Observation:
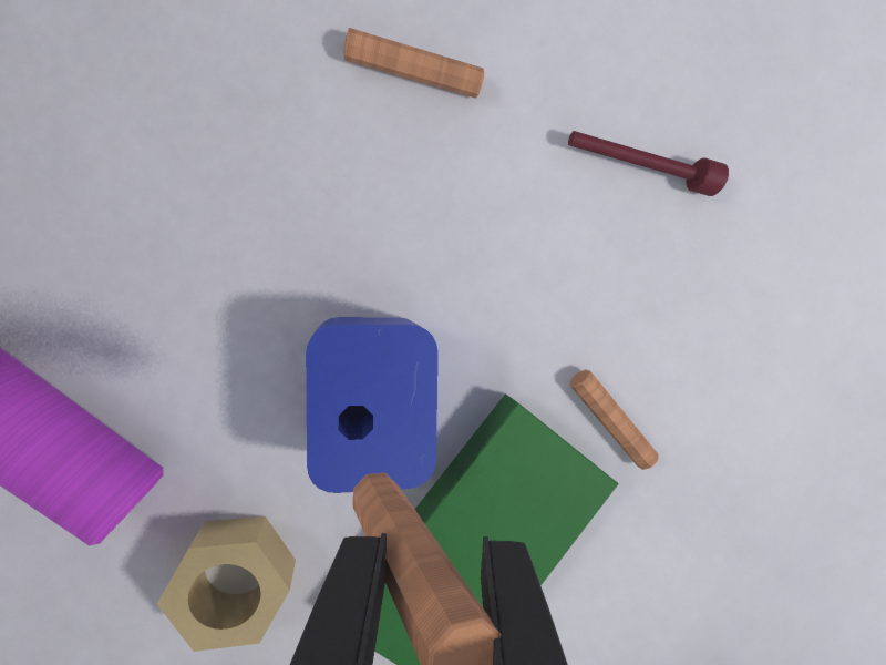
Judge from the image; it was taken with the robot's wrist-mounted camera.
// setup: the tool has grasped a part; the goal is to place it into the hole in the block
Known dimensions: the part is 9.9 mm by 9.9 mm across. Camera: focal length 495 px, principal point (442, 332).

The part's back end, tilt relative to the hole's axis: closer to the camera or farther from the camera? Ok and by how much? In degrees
farther, 1.3°
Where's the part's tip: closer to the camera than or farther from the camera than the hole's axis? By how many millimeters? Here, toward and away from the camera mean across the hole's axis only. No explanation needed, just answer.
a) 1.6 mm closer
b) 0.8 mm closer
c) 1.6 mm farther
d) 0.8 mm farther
c
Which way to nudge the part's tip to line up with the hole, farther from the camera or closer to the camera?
closer
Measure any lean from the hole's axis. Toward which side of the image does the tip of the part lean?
Left
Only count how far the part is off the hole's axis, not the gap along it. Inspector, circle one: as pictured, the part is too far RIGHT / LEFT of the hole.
Right
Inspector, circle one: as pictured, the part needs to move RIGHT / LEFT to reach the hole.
Left
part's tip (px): (374, 494)
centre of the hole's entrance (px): (355, 422)
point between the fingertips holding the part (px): (434, 555)
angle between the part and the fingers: 23.6°
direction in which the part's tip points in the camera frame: [-0.35, -0.10, 0.93]
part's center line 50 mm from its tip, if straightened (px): (394, 662)
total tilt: 10.2°
